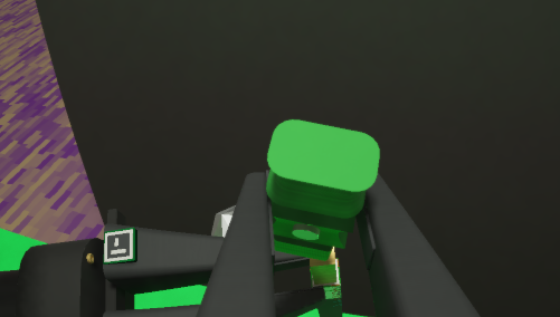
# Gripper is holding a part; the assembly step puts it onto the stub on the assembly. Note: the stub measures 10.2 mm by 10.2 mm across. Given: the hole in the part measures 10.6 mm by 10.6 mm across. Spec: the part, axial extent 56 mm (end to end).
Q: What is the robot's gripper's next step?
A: Tilt the part's rear end 9° left, pivoting on its leading end. Twist it 16° counterclockwise, as seen from its rear end. Shift the part 4 mm right and 1 mm to the near side. Then guide it straight on.
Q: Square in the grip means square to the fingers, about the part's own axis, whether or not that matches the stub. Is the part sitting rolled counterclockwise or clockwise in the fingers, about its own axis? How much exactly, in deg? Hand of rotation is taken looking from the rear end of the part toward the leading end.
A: Clockwise, 16°
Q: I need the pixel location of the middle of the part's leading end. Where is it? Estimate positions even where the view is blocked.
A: [305, 230]
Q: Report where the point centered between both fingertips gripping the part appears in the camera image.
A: [310, 179]
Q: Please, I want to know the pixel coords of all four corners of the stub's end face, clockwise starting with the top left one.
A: [308, 242], [333, 240], [335, 264], [310, 266]
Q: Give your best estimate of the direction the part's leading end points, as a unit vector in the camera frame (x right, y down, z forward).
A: [0.04, 0.58, 0.82]
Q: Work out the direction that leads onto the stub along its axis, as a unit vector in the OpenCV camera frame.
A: [0.20, 0.58, 0.79]
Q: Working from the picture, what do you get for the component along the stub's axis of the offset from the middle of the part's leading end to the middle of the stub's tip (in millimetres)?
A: 29 mm
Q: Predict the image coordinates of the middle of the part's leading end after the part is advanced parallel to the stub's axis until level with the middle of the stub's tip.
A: [311, 254]
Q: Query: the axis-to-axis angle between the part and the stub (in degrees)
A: 10°
